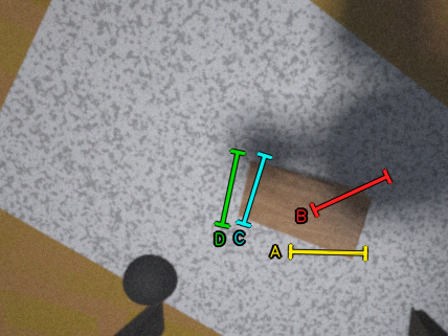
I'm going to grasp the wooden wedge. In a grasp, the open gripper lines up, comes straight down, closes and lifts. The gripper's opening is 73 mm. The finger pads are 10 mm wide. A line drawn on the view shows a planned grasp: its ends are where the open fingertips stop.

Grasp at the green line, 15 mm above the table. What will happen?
The fingers miss it, and close on air.
